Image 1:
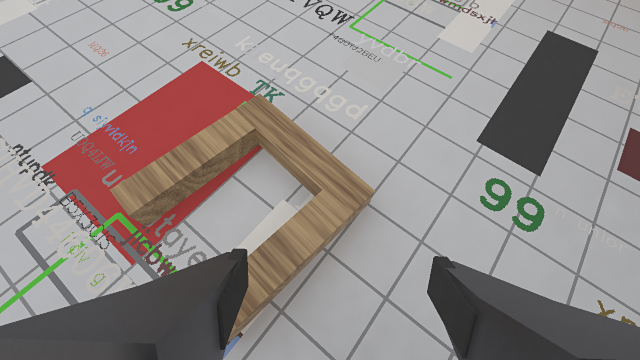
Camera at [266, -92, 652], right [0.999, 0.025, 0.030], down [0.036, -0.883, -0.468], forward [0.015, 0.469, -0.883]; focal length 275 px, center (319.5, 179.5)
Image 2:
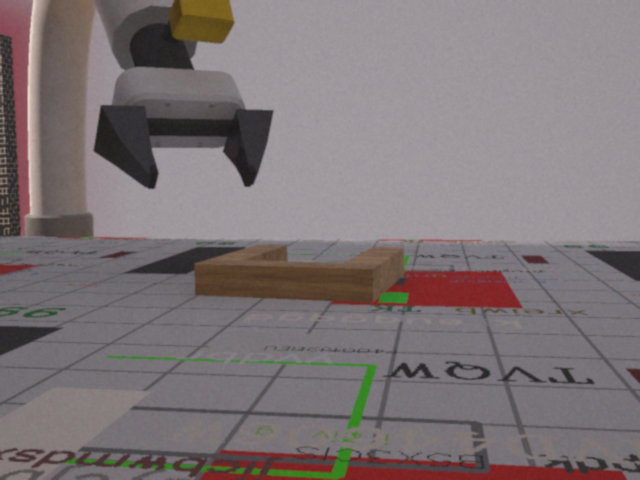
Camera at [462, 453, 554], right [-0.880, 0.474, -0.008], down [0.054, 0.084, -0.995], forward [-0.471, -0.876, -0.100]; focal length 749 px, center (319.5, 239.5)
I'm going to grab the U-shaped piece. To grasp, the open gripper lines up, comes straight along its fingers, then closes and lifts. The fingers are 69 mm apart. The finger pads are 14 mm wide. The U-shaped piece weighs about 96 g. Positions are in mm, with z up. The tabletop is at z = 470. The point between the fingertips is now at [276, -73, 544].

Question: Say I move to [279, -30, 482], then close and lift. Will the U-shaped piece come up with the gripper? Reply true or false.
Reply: false

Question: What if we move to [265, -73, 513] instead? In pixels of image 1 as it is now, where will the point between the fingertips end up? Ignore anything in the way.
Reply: [310, 281]

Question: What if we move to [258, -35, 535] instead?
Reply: [299, 190]

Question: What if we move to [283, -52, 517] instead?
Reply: [348, 236]
